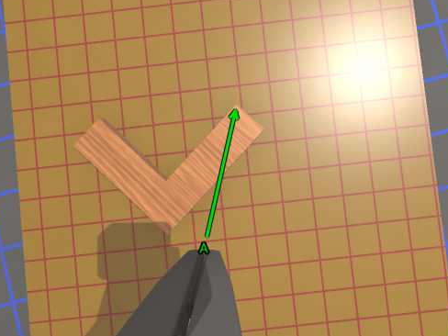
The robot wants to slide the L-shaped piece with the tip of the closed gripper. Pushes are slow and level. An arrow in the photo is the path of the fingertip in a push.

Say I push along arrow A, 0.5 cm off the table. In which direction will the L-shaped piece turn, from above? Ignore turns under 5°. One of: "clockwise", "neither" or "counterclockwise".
counterclockwise
